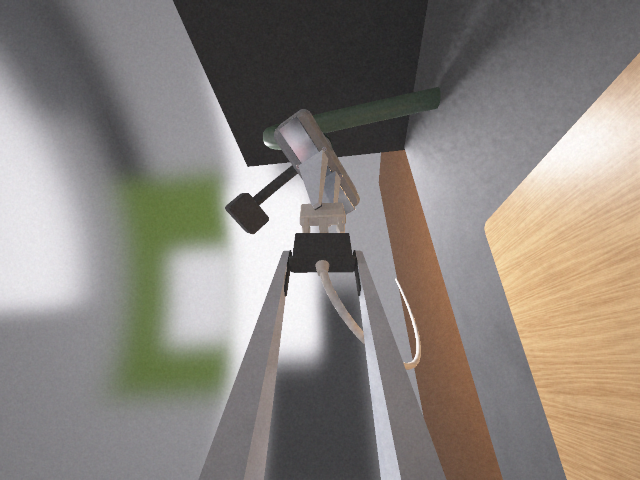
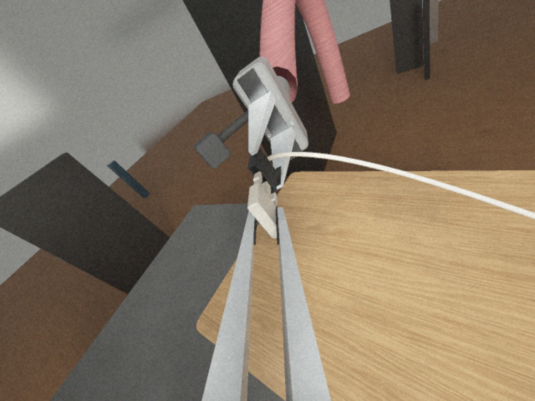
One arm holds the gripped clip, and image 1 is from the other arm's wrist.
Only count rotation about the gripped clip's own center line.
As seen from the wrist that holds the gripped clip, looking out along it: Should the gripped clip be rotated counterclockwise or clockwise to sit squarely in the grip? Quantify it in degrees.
31° clockwise

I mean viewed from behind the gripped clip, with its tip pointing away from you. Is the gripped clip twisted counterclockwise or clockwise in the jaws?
Counterclockwise

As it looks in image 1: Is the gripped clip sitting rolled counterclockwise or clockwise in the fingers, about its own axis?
Clockwise

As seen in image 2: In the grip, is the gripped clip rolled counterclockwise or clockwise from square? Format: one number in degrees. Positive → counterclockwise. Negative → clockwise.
31
